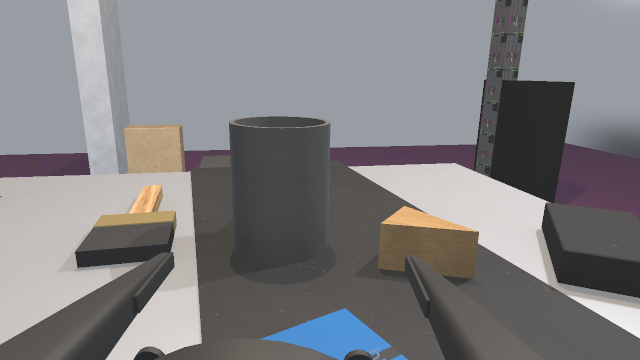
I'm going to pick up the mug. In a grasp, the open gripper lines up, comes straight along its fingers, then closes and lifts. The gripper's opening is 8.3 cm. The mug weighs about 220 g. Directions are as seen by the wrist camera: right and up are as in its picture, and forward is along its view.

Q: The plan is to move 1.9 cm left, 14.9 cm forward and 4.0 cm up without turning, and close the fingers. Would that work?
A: Yes

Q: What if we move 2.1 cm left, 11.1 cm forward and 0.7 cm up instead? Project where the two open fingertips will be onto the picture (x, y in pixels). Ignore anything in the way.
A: (205, 213) and (335, 215)
